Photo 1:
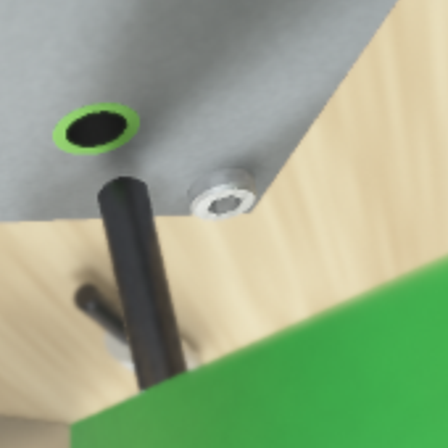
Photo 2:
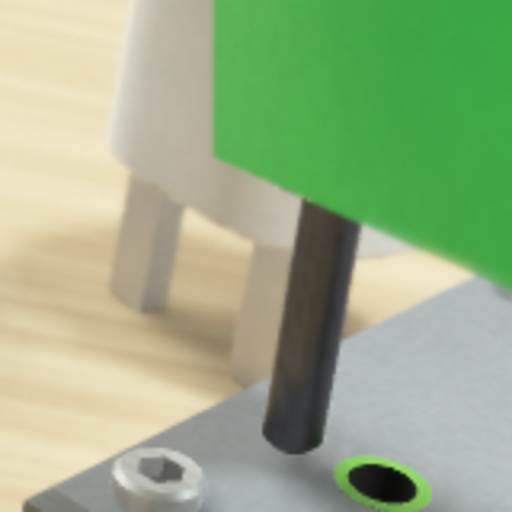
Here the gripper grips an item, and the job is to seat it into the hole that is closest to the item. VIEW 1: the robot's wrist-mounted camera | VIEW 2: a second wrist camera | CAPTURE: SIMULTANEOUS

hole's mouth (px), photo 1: (96, 129)
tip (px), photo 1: (120, 185)
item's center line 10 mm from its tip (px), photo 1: (146, 303)
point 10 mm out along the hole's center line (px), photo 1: (122, 251)
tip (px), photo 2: (291, 443)
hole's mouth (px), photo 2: (382, 483)
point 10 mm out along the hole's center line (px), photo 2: (415, 344)
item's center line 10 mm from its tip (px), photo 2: (316, 301)
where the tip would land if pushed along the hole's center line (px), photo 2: (286, 462)
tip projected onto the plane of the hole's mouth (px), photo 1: (117, 169)

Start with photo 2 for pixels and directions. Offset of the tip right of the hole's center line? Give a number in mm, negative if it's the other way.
-6

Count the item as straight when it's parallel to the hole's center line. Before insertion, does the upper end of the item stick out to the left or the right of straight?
left

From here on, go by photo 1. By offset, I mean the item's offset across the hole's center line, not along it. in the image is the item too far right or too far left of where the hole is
too far right
